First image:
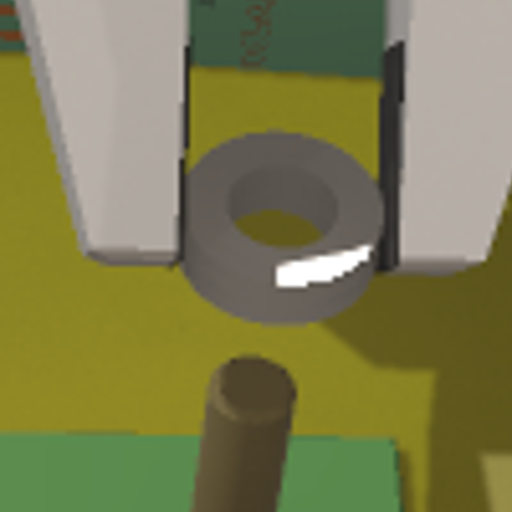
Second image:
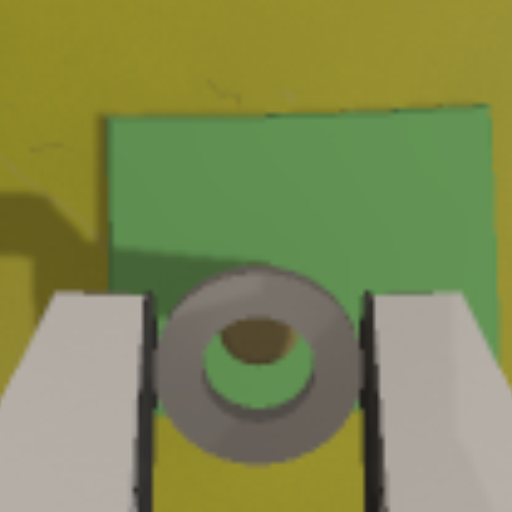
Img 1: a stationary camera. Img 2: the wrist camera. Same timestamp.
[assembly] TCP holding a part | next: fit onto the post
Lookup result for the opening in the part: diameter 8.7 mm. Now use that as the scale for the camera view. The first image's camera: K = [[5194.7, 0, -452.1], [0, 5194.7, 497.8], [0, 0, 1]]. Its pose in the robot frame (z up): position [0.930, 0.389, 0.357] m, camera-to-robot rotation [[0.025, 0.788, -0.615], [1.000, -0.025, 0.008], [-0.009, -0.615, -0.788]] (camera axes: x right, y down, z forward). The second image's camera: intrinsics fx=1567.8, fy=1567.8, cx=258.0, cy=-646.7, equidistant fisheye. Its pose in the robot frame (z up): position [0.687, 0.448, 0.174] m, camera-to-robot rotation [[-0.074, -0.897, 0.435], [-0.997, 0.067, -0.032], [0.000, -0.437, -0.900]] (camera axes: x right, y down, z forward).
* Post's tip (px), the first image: (253, 384)
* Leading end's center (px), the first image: (275, 251)
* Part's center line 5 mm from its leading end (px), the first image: (282, 210)
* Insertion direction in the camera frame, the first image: [0.01, 0.62, 0.79]
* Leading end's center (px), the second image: (258, 357)
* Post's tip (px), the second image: (258, 330)
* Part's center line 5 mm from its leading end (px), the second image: (258, 369)
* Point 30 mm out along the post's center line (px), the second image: (259, 396)
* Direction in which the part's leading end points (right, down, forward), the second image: [0.01, 0.44, 0.90]
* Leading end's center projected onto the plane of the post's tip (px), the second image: (258, 323)
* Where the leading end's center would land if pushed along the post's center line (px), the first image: (253, 389)
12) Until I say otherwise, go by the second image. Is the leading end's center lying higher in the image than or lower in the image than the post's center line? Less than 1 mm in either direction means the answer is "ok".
ok
